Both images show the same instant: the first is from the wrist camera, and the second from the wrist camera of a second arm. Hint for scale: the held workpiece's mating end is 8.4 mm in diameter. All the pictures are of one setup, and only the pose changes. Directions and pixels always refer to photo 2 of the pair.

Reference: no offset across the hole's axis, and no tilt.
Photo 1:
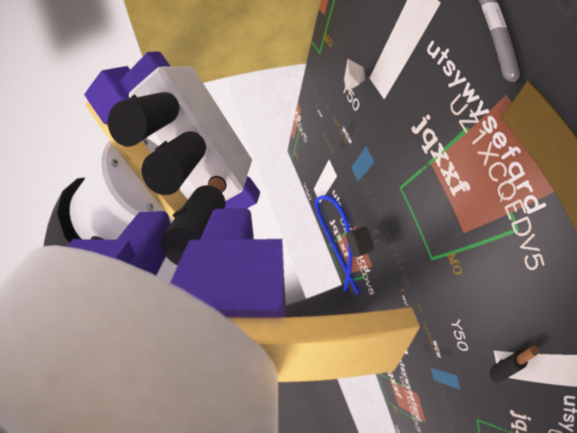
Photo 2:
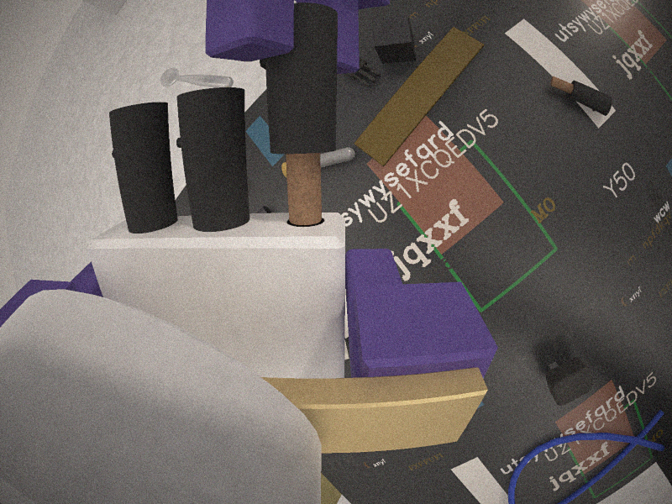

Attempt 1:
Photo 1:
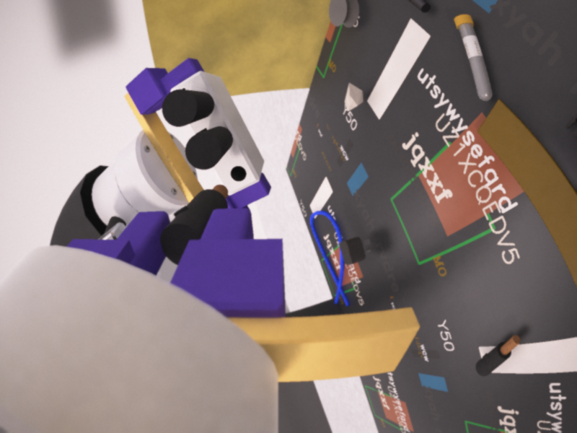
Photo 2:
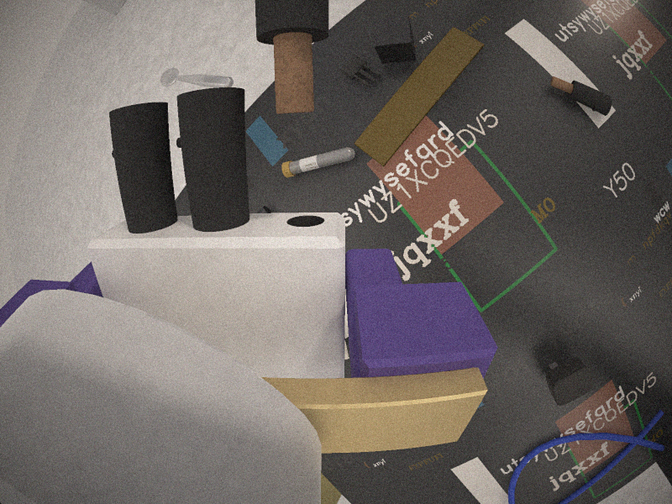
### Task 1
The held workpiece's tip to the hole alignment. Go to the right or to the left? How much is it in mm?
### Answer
2 mm right

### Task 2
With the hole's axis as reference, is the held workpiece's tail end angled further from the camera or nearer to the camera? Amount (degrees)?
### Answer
2° nearer

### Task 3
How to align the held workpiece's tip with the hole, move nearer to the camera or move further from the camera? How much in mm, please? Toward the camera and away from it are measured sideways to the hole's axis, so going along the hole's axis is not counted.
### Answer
5 mm further

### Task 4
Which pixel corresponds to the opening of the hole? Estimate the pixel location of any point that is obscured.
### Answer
(305, 220)

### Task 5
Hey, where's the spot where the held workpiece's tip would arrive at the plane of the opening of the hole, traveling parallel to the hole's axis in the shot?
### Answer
(299, 227)

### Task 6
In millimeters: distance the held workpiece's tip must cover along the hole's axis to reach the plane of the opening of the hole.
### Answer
27 mm
